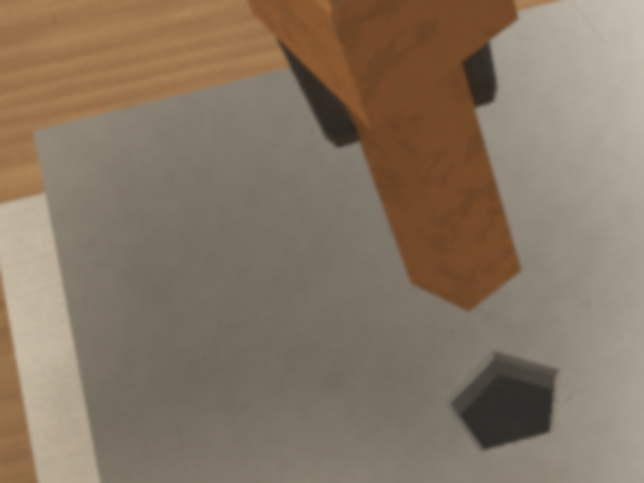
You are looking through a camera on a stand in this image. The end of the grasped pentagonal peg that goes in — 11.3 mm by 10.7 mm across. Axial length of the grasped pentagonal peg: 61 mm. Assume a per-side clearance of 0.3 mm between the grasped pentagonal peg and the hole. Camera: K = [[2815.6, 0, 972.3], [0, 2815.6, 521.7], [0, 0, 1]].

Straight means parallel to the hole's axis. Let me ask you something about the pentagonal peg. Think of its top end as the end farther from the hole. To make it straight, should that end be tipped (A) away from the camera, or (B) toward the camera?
A
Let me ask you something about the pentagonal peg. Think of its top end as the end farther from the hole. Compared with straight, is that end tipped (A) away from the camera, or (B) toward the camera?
B
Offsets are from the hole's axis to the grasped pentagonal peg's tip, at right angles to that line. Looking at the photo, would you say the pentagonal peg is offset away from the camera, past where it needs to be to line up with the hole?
Yes
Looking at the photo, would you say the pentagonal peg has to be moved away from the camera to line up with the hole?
No
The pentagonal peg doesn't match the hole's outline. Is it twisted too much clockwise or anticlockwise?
anticlockwise
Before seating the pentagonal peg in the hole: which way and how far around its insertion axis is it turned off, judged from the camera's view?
counterclockwise 26°
